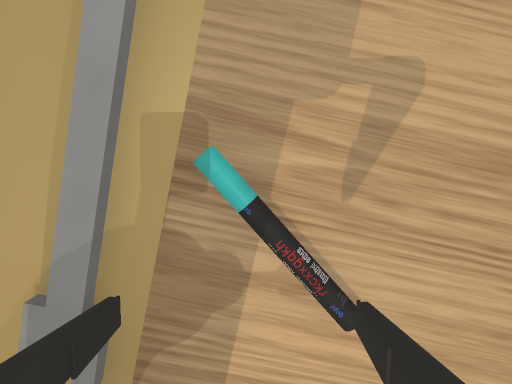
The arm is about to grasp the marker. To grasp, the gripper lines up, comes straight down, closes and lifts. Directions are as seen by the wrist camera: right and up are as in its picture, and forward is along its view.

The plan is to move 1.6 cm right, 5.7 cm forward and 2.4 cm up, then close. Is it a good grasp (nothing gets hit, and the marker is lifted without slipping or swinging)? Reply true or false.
false
